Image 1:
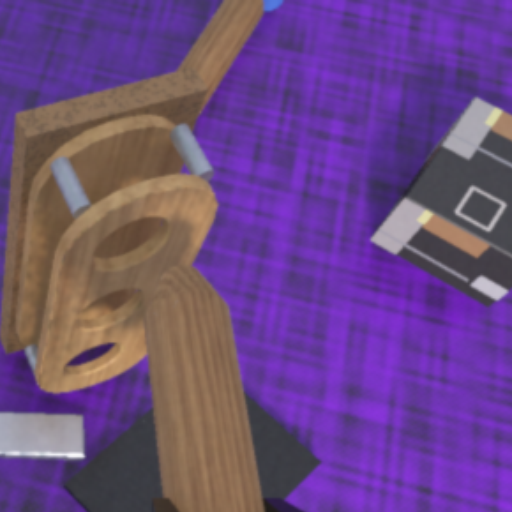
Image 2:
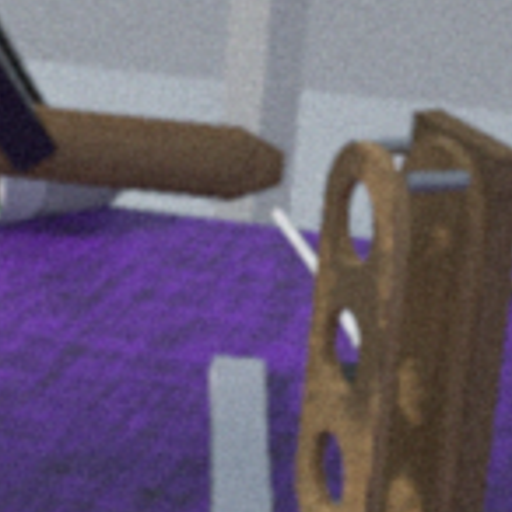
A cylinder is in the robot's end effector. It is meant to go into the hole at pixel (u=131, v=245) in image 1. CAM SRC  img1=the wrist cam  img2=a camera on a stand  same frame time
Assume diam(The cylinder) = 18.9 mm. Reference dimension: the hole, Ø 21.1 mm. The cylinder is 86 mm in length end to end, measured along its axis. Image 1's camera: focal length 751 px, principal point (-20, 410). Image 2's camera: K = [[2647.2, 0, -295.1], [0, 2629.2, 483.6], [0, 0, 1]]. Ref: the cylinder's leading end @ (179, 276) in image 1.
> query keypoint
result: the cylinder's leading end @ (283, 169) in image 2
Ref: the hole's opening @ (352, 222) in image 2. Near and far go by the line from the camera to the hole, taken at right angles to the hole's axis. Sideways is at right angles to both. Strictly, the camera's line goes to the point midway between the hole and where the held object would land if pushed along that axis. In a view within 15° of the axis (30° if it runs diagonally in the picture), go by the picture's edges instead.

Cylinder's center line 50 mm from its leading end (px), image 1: (208, 476)
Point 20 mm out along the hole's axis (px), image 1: (163, 308)
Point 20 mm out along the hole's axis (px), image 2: (276, 225)
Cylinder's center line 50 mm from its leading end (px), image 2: (79, 147)
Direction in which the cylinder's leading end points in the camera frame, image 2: [0.99, 0.12, -0.11]
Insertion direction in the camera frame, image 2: [0.98, -0.06, 0.17]
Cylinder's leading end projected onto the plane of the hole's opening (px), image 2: (359, 165)
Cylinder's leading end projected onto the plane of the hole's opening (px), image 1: (145, 209)
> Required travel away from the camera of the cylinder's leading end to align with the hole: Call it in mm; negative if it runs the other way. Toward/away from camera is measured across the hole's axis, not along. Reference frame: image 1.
+12.9
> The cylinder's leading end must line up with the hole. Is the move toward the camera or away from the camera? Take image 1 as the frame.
Away
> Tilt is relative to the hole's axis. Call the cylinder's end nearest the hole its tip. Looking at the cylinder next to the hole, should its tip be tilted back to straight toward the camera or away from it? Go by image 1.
Its tip should be tilted back toward the camera.
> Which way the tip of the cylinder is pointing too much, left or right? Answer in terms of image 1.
It points too much to the right.
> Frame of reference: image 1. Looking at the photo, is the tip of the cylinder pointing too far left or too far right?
It's pointing too far right.
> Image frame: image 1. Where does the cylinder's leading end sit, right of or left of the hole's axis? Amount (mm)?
Right, 6.8 mm
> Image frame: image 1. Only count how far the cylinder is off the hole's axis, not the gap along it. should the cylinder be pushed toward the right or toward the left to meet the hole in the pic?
toward the left
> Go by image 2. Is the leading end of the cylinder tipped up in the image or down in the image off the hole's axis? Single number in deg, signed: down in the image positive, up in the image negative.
+9
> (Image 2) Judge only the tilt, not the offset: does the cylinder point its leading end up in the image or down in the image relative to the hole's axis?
Down
